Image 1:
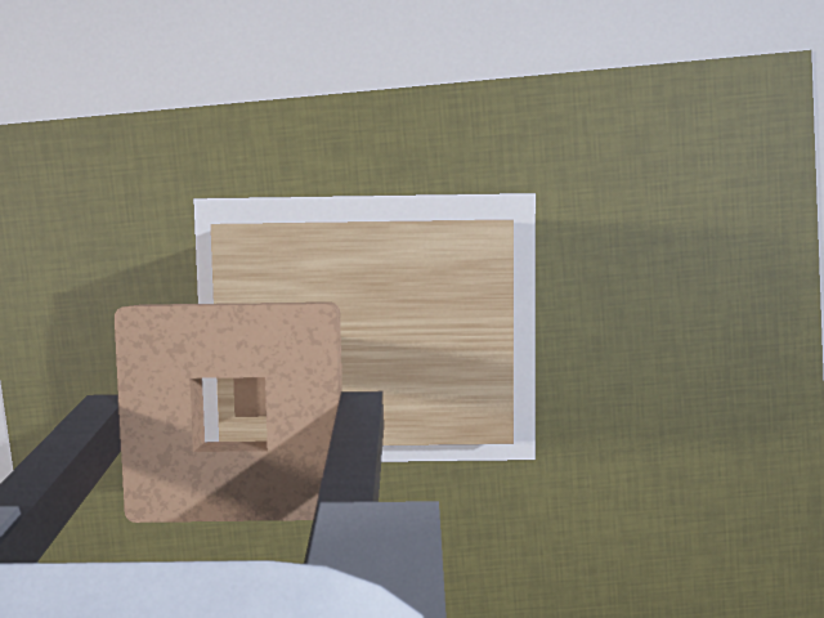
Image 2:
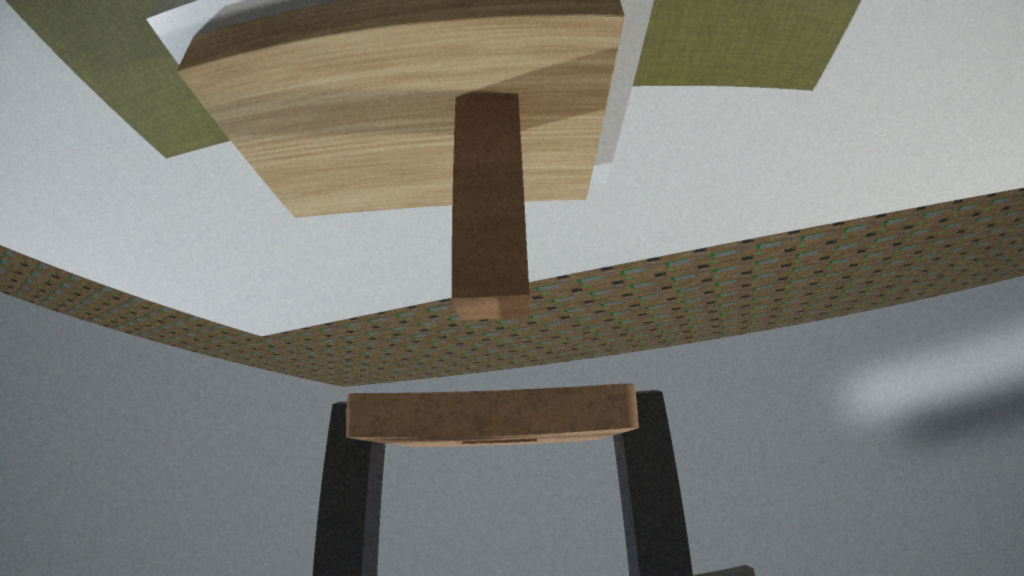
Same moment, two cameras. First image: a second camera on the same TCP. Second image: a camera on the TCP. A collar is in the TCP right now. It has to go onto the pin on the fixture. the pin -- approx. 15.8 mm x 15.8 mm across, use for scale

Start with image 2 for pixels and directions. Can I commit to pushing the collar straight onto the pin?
Yes. It's lined up and straight, so slide it straight on.
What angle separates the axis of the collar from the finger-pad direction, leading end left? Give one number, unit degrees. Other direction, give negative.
0
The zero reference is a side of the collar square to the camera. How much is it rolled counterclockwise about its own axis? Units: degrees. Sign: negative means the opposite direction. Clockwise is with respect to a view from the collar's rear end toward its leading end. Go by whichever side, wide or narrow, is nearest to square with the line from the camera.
3
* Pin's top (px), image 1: [263, 387]
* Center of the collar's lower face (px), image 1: [238, 406]
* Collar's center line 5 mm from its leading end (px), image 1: [232, 412]
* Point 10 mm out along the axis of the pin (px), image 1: [252, 396]
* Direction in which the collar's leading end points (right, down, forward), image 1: [0.00, -0.07, 1.00]
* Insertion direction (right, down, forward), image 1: [0.00, -0.07, 1.00]
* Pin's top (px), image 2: [492, 308]
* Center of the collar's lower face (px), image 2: [496, 406]
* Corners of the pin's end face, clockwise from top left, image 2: [451, 298], [529, 294], [528, 317], [460, 320]
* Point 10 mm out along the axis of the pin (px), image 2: [494, 353]
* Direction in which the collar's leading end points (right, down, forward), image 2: [-0.04, -0.94, 0.33]
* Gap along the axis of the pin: 21.1 mm
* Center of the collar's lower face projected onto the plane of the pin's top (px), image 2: [493, 308]
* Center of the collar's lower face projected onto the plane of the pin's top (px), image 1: [262, 387]
